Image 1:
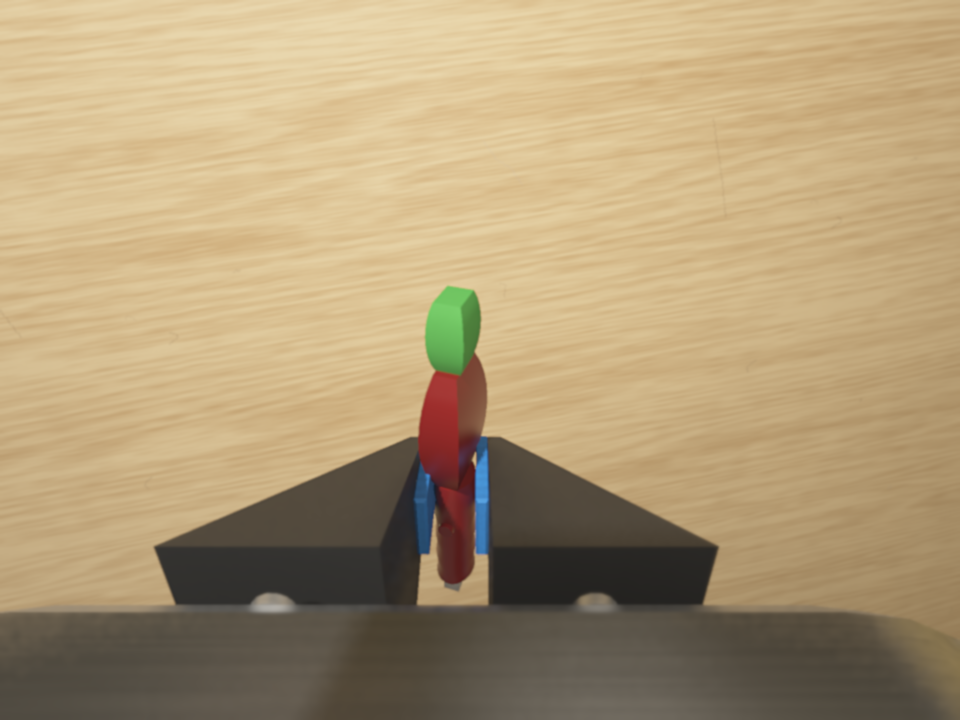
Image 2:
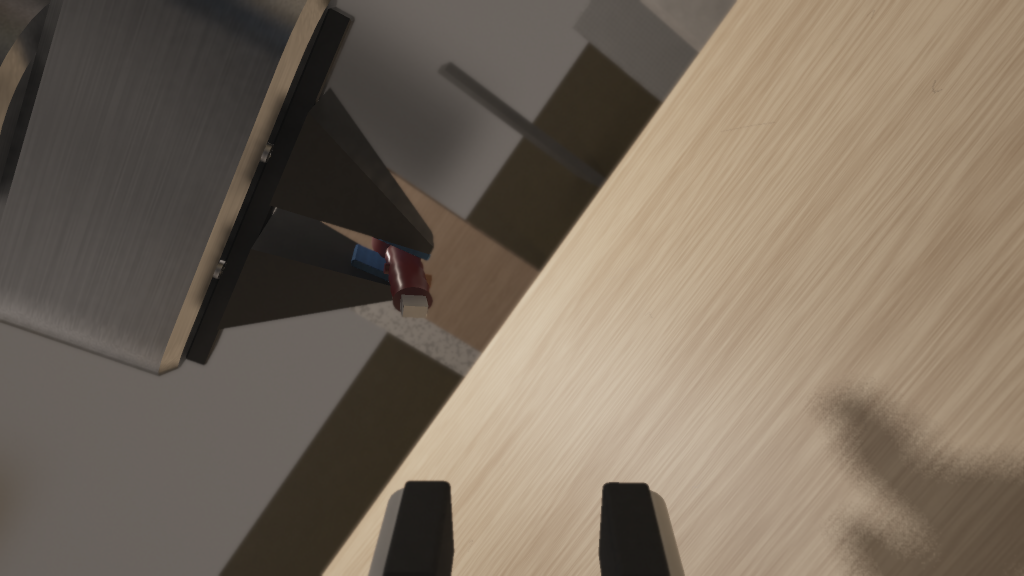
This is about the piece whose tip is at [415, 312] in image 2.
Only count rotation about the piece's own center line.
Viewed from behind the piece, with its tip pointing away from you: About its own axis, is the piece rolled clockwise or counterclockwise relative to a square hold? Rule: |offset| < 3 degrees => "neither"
Clockwise
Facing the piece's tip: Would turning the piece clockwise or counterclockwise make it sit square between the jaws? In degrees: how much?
Clockwise, 18 degrees
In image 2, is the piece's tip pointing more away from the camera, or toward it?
Toward
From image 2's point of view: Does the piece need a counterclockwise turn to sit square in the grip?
No
